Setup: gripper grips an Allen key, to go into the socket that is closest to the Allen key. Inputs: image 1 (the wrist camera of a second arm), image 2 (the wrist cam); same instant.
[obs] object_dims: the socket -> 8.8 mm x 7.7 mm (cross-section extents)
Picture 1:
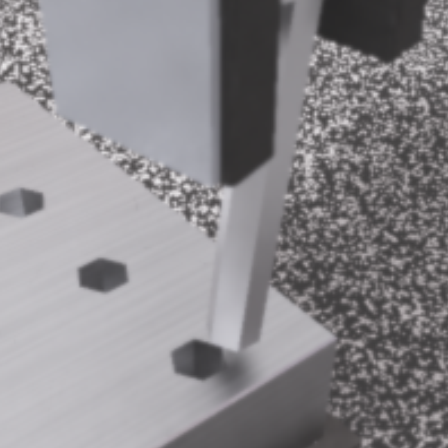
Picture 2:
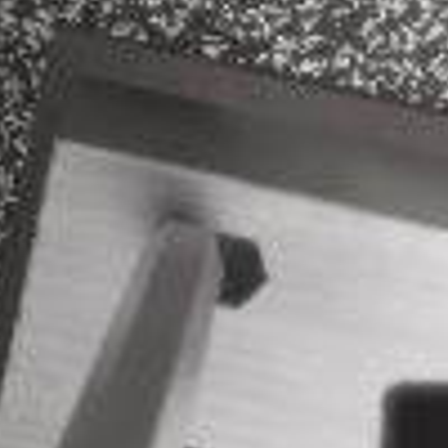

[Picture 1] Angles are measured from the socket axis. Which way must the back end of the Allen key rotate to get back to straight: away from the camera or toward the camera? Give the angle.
Toward the camera, 4.1°
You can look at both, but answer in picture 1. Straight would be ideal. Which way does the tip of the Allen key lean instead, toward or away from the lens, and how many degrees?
Toward the lens, 4.1°
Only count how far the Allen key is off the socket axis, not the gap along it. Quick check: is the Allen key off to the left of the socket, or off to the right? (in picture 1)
It's off to the right.
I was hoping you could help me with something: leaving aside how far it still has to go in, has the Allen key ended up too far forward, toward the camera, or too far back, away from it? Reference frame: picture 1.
back
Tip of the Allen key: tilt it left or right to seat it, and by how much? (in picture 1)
Right by 5.4°
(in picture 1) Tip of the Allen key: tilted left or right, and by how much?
Left by 5.4°
